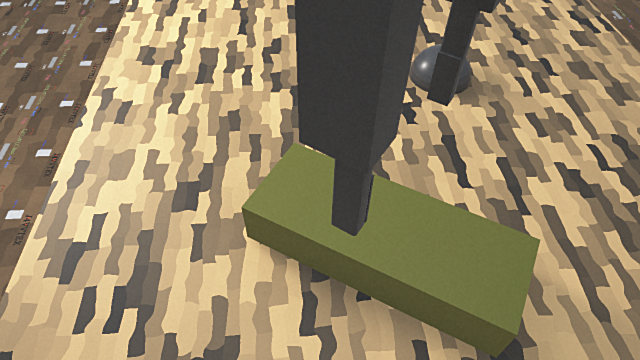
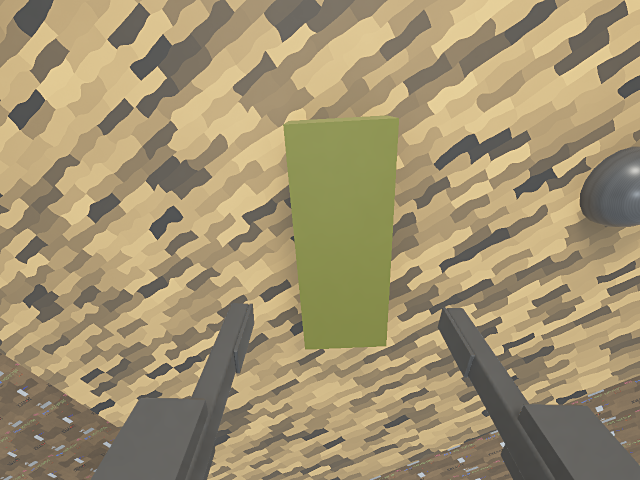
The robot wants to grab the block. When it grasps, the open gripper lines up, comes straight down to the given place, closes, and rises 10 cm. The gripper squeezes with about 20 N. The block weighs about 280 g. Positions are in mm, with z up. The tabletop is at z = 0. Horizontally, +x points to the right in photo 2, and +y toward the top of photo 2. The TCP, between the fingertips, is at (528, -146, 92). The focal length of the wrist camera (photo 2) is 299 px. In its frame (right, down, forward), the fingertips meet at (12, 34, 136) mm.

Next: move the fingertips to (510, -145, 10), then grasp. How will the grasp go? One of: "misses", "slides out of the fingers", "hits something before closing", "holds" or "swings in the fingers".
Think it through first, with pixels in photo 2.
Open fingertips: (251, 236) and (372, 239)
Their height above the table: 10 mm
Way in: a finger hits the block at (379, 246).
Answer: hits something before closing

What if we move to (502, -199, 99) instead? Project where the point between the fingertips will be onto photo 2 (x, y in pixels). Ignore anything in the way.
(293, 408)

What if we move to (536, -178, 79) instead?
(357, 347)

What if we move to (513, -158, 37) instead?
(316, 274)

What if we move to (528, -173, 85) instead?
(344, 348)

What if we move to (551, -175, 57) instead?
(379, 316)

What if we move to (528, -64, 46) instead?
(345, 115)

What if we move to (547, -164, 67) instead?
(377, 312)

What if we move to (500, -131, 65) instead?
(289, 258)
